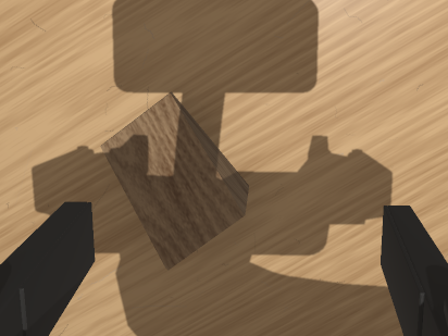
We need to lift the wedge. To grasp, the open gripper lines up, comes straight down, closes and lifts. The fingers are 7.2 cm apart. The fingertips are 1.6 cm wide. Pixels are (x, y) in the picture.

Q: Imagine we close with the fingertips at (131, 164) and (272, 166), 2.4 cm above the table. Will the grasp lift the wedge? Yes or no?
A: No
